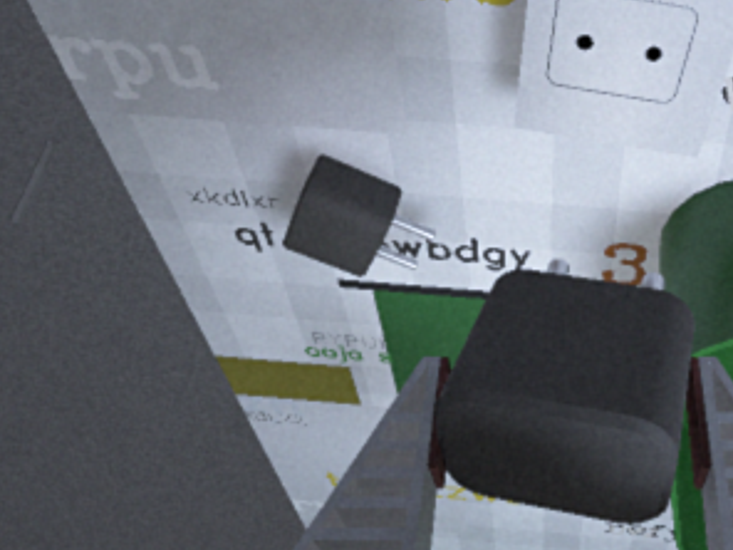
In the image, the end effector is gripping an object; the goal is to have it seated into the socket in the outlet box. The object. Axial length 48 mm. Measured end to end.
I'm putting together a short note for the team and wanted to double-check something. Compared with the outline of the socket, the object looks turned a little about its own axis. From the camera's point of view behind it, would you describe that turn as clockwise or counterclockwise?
Counterclockwise

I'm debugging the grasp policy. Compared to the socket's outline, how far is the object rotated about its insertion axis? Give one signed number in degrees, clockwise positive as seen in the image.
-8.0°

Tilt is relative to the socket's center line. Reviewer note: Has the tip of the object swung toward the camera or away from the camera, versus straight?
The tip has swung 9.7° away from the camera.

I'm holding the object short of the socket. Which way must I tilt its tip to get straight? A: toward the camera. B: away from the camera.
A

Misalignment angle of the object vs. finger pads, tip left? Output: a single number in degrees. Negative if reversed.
-12.1

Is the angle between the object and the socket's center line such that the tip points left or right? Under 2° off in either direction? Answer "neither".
Right

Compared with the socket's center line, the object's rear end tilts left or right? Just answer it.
Left
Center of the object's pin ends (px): [606, 272]
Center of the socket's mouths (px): [619, 48]
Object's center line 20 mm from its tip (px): [587, 340]
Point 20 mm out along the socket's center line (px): [617, 90]
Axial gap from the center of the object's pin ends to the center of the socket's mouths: 83.2 mm
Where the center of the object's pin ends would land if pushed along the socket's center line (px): [619, 48]
